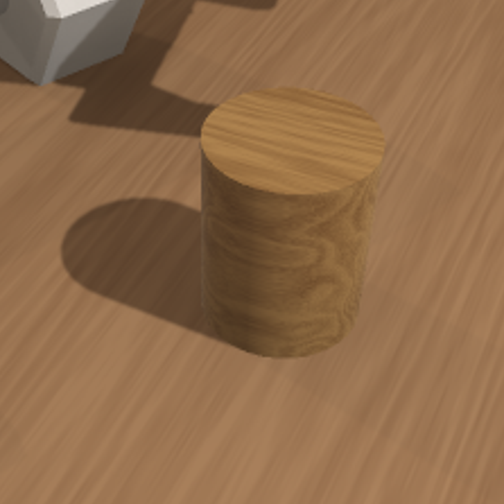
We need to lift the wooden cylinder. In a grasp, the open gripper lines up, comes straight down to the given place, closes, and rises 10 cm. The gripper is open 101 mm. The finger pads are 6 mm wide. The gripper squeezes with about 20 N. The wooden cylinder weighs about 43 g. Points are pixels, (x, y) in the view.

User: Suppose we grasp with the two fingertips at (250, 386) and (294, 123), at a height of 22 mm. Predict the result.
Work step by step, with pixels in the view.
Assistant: Way in: clear.
The fingers overlap it by 29 mm from their tips.
Width at the pads: 41 mm
Once gripped, the pads press on it head-on.
Weight: about 43 g
Center of mass: (286, 225), 3 mm horizontally from the middle of where it's gripped
The pads can hold that.
Answer: It's held firmly, and lifts cleanly.
